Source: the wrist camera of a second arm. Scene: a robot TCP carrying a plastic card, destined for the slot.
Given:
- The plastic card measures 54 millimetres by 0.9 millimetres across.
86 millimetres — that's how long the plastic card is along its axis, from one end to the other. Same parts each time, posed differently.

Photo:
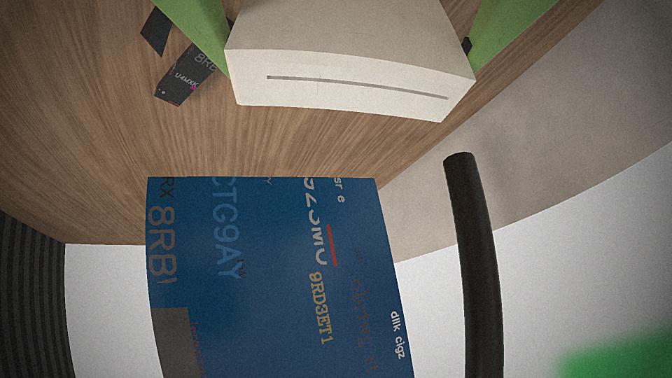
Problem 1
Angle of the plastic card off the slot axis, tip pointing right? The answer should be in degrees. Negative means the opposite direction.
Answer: -10

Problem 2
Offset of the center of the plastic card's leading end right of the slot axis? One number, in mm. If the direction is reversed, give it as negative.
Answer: -22.4

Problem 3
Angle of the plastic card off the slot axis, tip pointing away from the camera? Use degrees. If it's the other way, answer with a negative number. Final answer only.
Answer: 0

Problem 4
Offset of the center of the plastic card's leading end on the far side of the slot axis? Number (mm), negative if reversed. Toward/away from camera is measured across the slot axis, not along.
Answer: -2.6

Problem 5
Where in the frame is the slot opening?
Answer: (364, 84)

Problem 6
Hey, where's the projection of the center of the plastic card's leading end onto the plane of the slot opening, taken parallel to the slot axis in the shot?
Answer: (283, 77)

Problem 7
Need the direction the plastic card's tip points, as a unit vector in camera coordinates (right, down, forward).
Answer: [-0.18, -0.93, 0.31]

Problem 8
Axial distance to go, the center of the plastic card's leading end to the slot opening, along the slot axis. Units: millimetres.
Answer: 29.3 mm

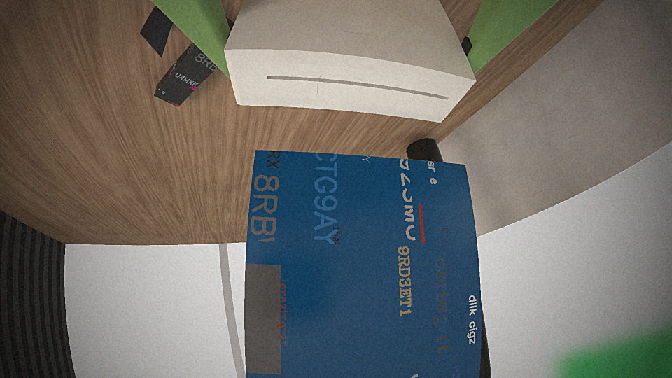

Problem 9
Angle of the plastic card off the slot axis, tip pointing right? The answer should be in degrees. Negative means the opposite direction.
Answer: 0

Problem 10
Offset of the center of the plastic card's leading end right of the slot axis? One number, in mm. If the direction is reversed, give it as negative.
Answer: 0.0

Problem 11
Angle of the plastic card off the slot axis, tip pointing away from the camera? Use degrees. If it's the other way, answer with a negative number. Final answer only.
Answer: 0

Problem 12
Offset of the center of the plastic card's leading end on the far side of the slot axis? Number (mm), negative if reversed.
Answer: 0.0

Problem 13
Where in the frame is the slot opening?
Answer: (364, 84)

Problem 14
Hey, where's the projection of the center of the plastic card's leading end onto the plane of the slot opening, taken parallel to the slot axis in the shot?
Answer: (364, 84)

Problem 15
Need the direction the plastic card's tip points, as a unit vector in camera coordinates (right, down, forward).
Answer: [-0.01, -0.94, 0.33]

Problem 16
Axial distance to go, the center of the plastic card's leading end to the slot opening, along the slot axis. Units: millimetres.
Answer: 22.7 mm

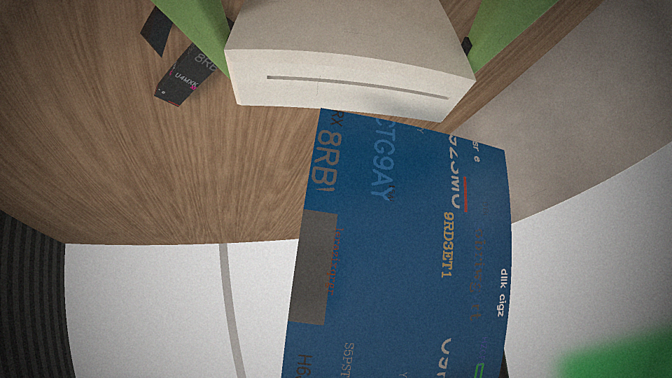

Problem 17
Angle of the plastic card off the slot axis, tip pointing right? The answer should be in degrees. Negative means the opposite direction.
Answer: 7

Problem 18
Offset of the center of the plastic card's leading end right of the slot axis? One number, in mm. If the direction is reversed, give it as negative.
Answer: 14.2

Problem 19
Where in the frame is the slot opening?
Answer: (364, 84)

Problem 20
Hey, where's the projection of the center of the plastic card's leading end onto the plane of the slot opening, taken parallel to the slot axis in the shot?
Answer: (415, 86)

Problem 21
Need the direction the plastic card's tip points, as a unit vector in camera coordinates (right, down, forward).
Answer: [0.12, -0.94, 0.31]

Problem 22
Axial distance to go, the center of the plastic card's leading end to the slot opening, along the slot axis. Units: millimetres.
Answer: 14.7 mm

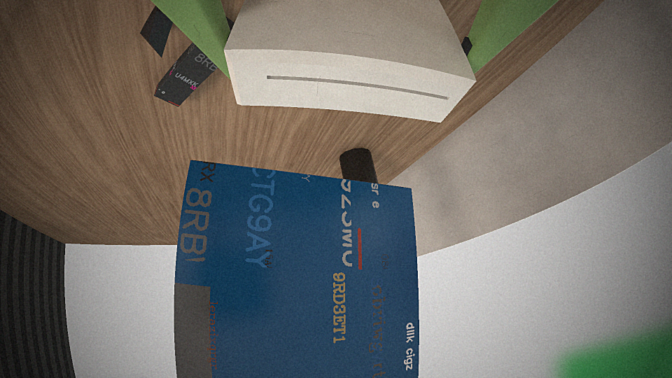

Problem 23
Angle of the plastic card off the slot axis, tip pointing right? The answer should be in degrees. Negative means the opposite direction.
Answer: 0

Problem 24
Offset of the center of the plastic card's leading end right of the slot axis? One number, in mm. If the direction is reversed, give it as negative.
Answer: -13.9

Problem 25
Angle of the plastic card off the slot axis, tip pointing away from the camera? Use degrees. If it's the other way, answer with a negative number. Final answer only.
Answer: 0

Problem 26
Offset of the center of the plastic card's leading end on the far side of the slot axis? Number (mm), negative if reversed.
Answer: -1.7

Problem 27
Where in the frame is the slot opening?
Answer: (364, 84)

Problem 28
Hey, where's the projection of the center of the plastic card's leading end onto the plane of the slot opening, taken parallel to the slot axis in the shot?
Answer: (314, 81)

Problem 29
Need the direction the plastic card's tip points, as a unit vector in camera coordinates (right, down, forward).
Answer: [-0.01, -0.94, 0.33]

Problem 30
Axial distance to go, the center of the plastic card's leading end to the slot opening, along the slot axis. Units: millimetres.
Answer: 28.0 mm

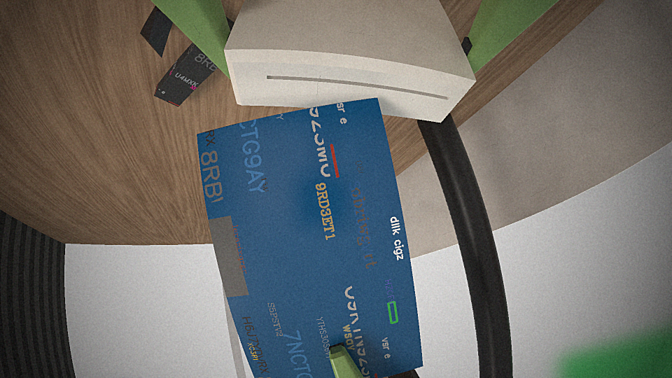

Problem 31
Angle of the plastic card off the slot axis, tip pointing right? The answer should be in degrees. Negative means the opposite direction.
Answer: -11

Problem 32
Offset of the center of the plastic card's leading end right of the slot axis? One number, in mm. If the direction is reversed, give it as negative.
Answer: -22.5

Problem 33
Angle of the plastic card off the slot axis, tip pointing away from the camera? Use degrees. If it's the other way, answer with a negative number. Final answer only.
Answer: -17

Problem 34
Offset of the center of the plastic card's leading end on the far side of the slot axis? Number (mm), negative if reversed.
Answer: 5.1

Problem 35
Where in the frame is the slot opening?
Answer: (364, 84)

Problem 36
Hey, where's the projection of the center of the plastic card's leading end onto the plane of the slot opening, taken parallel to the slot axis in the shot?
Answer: (286, 94)

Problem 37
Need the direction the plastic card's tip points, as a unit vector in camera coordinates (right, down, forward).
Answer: [-0.19, -0.98, 0.03]

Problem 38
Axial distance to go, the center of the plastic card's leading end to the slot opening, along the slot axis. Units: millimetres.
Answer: 6.7 mm

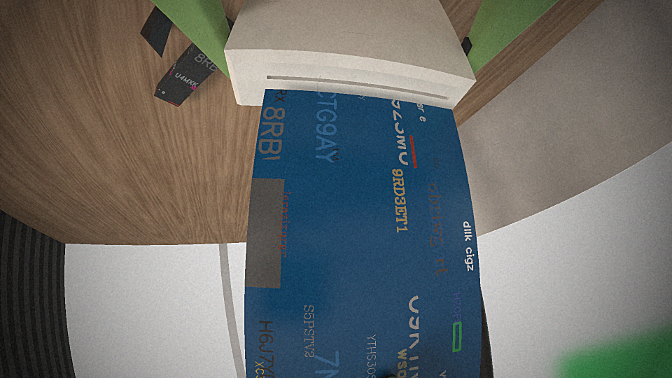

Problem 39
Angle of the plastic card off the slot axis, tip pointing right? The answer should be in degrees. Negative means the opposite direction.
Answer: 0

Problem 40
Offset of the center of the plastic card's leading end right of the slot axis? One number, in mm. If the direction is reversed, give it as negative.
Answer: 0.0

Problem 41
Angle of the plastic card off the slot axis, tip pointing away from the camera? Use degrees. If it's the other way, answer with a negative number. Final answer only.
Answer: 0

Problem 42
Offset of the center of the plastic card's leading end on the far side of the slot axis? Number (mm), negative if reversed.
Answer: 0.1

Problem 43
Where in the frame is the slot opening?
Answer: (364, 84)

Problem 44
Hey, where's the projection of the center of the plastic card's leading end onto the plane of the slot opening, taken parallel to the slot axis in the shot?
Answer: (364, 84)

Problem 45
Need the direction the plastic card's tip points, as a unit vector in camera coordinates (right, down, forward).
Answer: [-0.01, -0.94, 0.34]

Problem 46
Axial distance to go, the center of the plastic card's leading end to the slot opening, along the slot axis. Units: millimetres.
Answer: 4.3 mm

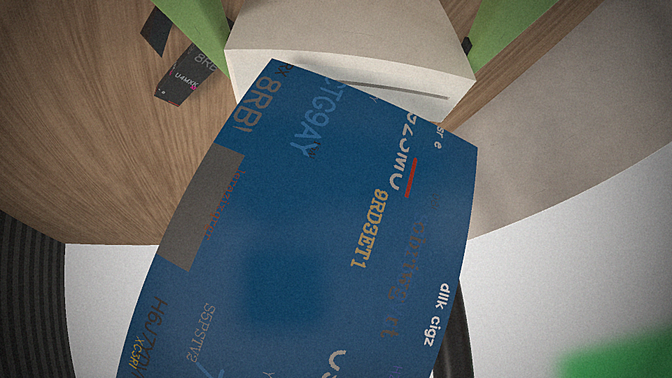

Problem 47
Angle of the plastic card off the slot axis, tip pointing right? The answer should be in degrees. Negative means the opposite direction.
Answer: 19

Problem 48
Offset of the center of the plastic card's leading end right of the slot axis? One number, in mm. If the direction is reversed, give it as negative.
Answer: 3.3

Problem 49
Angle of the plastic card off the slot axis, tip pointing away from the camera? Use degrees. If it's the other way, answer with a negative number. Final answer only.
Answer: 8

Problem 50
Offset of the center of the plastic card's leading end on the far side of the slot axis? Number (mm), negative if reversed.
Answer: -8.4

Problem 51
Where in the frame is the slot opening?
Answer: (364, 84)

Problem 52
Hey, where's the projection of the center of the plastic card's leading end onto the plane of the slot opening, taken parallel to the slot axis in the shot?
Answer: (374, 62)

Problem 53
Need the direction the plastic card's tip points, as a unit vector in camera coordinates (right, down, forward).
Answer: [0.33, -0.86, 0.38]

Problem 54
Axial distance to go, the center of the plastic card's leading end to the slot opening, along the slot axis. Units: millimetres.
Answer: 12.4 mm

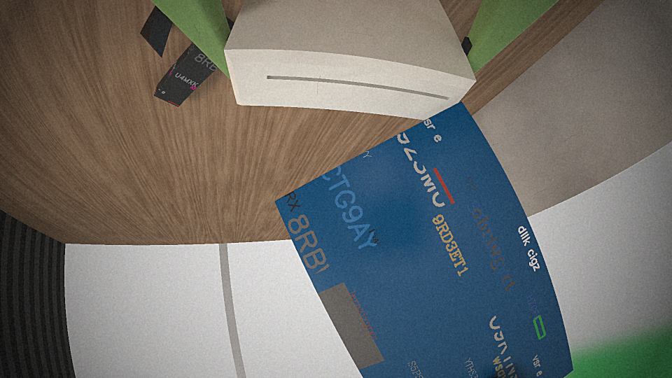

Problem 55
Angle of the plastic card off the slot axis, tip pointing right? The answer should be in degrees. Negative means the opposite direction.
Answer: -24

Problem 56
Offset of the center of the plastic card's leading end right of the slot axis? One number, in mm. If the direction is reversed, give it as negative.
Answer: -0.2

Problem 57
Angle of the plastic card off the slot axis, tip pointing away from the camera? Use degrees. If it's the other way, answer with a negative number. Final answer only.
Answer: -10

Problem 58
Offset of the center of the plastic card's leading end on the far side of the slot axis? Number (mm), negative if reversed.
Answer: -0.1

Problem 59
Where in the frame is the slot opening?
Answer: (364, 84)

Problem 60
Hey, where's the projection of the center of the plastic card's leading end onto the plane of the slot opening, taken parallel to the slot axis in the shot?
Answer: (364, 84)

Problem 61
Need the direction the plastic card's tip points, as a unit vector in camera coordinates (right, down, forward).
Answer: [-0.44, -0.87, 0.21]

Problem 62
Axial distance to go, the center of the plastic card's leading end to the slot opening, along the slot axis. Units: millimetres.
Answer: 20.9 mm
